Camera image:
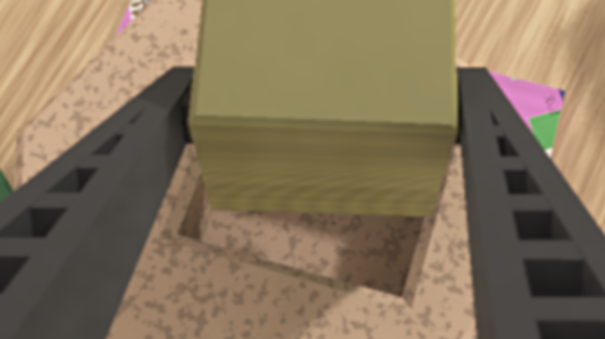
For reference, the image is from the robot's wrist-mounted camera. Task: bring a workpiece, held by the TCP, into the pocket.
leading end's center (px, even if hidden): (324, 139)
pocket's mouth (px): (315, 178)
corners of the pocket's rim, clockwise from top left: (236, 73), (448, 129), (402, 294), (175, 230)
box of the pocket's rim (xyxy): [175, 73, 448, 294]
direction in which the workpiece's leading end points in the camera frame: [-0.07, 0.46, 0.89]
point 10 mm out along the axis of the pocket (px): (312, 156)
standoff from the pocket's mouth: 0.91 cm
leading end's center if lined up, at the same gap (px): (312, 158)
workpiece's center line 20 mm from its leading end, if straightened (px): (318, 85)
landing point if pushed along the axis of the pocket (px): (327, 159)
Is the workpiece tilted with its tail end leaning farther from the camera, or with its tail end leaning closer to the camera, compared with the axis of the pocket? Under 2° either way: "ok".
ok
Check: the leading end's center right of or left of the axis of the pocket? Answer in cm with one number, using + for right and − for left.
0.23
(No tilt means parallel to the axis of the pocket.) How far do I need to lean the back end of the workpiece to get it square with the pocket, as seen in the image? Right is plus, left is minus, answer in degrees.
-3°
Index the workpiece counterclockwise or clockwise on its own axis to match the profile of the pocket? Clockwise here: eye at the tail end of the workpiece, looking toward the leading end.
clockwise
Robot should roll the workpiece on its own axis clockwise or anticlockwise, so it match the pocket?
clockwise
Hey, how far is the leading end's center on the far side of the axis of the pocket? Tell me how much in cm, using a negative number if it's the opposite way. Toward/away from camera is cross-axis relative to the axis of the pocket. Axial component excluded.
0.30
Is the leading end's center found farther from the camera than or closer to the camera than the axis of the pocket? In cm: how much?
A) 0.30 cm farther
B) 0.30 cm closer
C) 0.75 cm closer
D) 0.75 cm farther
A
